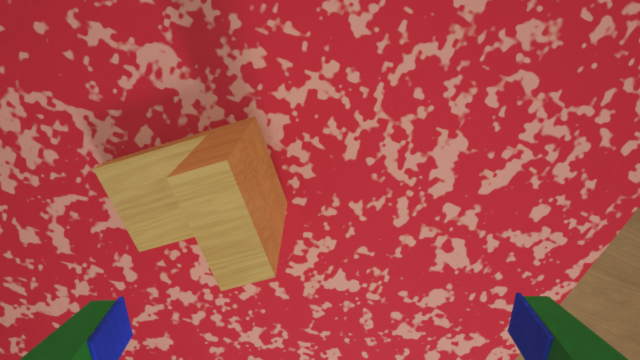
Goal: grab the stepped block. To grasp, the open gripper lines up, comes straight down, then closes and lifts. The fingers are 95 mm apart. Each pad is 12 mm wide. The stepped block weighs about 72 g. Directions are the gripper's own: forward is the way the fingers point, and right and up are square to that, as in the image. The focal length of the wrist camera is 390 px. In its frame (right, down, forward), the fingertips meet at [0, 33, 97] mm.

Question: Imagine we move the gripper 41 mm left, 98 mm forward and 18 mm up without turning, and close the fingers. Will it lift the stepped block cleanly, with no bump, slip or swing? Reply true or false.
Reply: true

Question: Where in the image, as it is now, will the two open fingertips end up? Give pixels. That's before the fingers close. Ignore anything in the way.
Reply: [126, 138] and [331, 136]

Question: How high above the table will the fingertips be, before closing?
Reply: 24 mm
